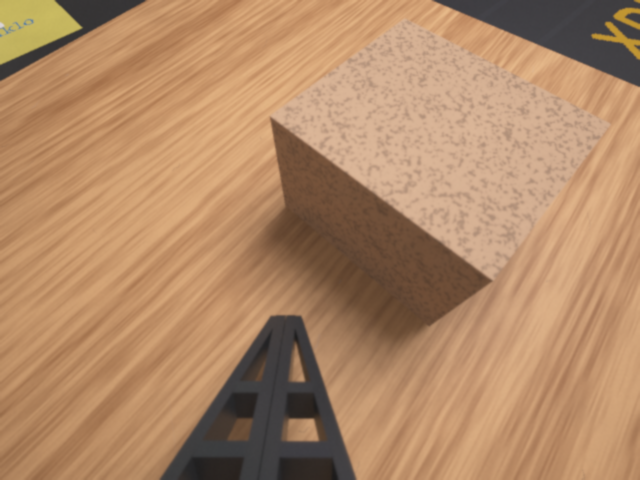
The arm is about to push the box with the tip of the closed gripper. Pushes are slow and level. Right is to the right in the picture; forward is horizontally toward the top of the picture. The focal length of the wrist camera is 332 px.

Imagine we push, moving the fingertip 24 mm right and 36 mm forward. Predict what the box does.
It slides, and turns clockwise by about 5° (seen from above).

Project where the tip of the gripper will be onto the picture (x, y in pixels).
(360, 215)

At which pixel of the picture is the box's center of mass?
(417, 172)

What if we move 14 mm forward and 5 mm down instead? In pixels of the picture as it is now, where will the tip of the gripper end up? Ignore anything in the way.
(289, 282)

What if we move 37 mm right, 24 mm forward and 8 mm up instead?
(408, 236)

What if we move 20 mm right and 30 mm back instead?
(358, 439)

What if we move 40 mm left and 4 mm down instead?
(156, 324)
